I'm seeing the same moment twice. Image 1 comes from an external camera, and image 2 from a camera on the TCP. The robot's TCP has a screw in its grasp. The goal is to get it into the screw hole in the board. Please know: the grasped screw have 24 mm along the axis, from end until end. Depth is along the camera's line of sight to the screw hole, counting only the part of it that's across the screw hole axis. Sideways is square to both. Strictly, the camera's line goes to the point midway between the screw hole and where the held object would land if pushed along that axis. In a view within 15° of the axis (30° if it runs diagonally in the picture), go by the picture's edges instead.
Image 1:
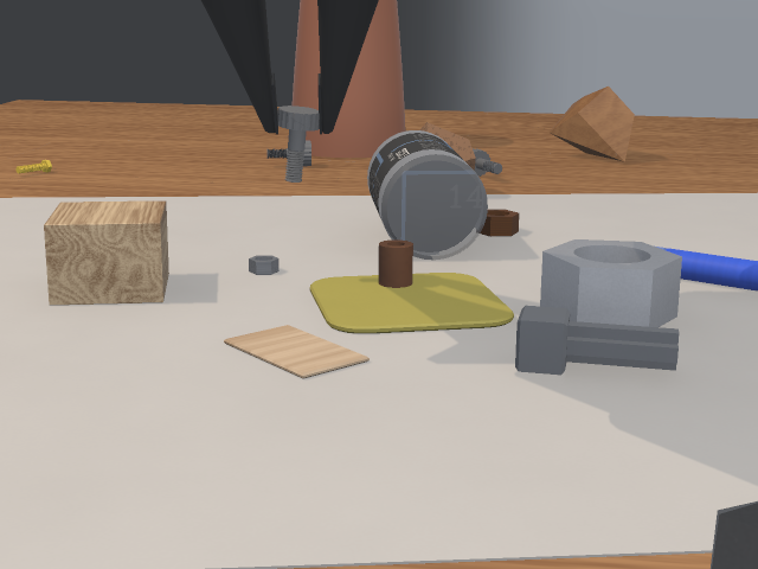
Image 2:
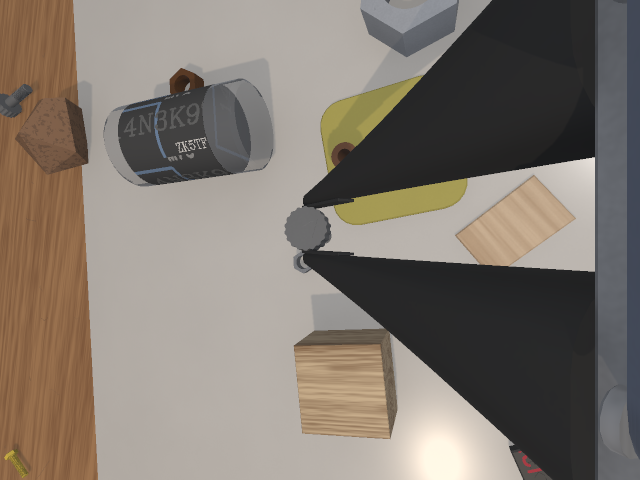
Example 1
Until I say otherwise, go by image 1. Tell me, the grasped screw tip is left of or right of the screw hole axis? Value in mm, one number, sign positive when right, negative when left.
-35.4

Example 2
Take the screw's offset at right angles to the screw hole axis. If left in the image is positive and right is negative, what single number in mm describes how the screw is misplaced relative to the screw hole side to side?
+35.4 mm

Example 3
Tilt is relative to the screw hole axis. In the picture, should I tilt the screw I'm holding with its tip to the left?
No

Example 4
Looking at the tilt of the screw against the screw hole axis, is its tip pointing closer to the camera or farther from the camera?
farther

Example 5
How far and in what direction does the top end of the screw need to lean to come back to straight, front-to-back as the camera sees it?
3° away from the camera

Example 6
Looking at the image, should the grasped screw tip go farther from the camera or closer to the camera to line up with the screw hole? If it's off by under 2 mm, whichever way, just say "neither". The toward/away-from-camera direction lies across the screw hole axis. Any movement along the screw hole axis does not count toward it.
closer

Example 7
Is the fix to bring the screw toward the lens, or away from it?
Toward the lens, 2.7 mm.
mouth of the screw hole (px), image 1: (396, 243)
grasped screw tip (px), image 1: (293, 180)
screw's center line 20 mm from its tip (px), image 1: (298, 123)
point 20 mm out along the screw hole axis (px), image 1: (396, 186)
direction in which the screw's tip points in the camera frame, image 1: [-0.11, 0.94, 0.31]
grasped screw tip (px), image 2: (324, 236)
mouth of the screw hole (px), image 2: (344, 155)
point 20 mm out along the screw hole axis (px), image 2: (331, 144)
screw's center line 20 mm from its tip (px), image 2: (309, 229)
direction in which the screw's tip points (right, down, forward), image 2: [0.26, 0.10, 0.96]
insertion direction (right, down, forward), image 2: [0.31, 0.00, 0.95]
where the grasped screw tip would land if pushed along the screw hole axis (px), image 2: (338, 236)
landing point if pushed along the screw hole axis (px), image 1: (293, 241)
